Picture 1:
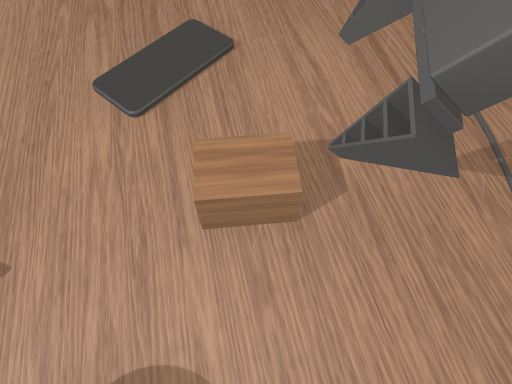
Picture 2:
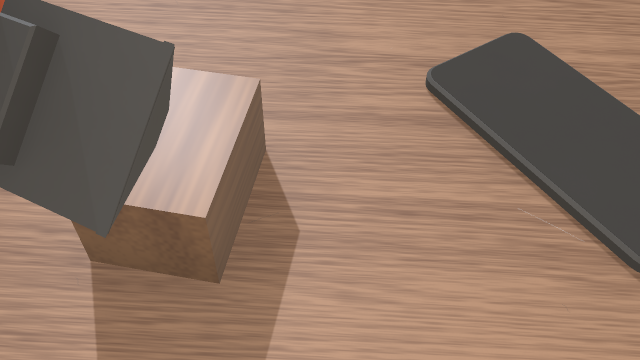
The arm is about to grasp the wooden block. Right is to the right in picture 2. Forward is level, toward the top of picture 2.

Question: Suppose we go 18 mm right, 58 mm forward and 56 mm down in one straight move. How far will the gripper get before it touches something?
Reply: All the way
